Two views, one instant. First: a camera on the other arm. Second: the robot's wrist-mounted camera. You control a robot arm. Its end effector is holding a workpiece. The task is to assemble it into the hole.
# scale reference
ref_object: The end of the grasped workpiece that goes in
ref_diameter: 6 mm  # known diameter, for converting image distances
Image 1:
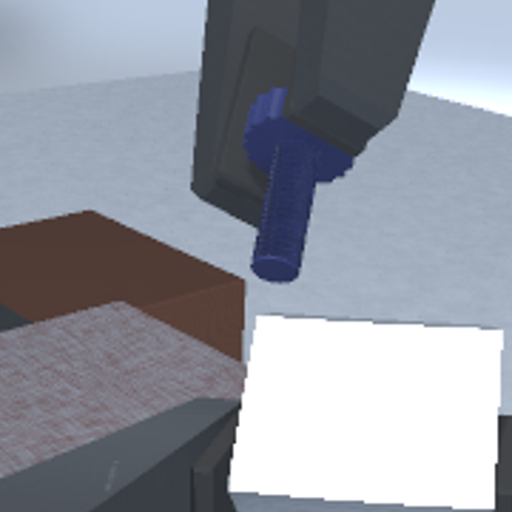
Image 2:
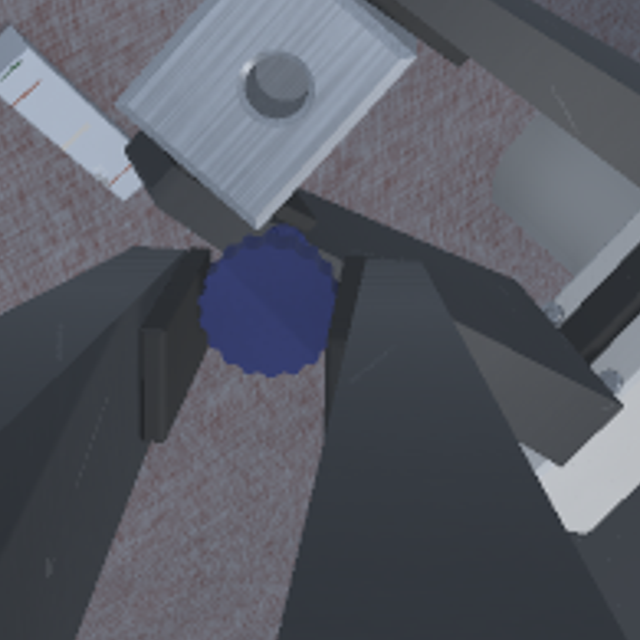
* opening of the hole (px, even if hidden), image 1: (389, 354)
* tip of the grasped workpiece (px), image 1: (274, 271)
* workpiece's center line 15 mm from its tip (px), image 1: (294, 169)
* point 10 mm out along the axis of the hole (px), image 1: (397, 286)
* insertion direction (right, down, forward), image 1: [-0.07, 0.76, -0.65]
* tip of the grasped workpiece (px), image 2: (283, 248)
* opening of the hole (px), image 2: (275, 88)
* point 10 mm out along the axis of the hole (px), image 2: (267, 105)
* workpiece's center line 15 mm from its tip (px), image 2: (274, 288)
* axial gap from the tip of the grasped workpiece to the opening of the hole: 3 mm
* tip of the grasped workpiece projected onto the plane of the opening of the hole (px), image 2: (285, 240)
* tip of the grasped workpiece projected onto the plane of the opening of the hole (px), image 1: (270, 292)
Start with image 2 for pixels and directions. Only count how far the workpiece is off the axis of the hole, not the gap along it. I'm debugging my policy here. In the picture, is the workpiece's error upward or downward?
Downward
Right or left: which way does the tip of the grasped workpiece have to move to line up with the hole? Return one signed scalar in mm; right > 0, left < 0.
-1
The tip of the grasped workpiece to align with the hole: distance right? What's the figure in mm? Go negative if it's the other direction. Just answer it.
-1
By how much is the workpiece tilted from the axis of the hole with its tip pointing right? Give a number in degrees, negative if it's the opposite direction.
-1
